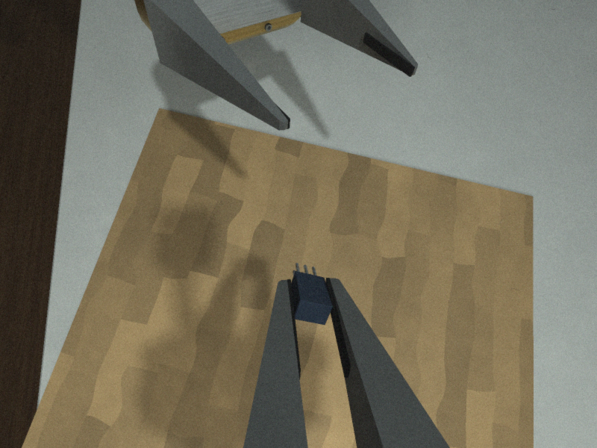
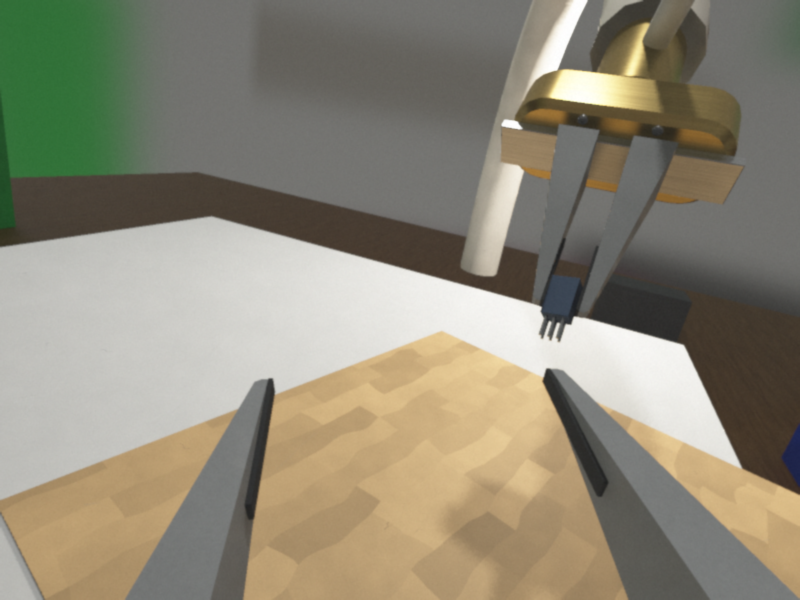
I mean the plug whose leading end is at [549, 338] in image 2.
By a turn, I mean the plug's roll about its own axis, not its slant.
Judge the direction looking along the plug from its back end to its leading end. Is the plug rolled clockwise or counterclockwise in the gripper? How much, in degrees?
Clockwise, 17 degrees
